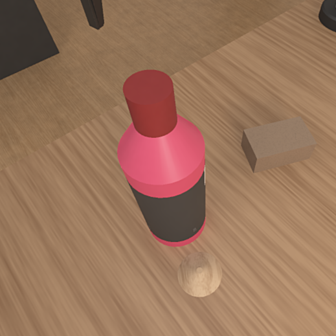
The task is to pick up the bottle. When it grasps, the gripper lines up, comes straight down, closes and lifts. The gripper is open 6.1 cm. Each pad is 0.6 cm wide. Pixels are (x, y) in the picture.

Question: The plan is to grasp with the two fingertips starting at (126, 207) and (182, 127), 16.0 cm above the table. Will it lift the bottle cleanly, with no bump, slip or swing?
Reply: No.
